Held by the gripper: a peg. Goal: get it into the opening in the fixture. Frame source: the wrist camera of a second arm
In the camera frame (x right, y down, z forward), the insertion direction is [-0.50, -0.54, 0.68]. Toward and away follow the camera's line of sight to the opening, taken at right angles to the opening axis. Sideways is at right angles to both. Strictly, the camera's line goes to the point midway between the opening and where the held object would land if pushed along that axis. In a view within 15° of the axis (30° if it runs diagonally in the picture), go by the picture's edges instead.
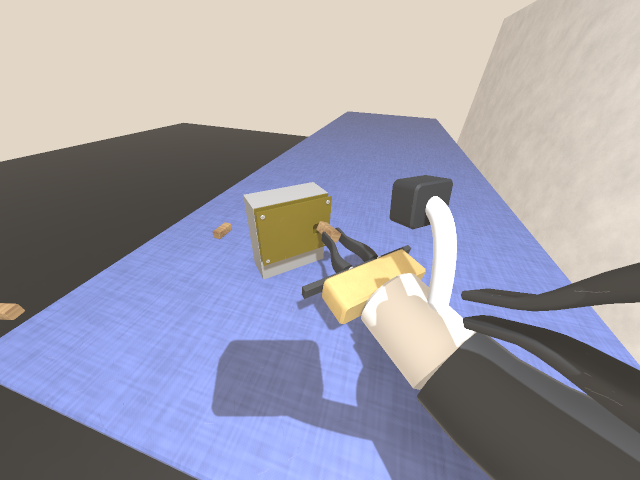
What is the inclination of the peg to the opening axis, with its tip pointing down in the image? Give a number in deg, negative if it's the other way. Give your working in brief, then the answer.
Tip at (321, 226)
20 mm back along its center line: (331, 233)
If it were straight, that would be at (330, 234)
The difference has a component of 0.7 px up in the image
At about 0.88 px/mm, that's 0.7 / 0.88 = 0.8 mm
Its tail end leans asin(0.8 / 20) = 2° that way, so its tip points down in the image
Answer: 2

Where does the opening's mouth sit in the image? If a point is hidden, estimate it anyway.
(318, 228)

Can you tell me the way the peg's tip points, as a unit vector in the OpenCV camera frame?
[-0.51, -0.49, 0.70]

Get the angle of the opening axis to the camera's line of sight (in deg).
44°

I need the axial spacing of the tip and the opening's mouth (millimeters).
1.0 mm

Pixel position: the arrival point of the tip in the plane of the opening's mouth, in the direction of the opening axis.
(321, 225)
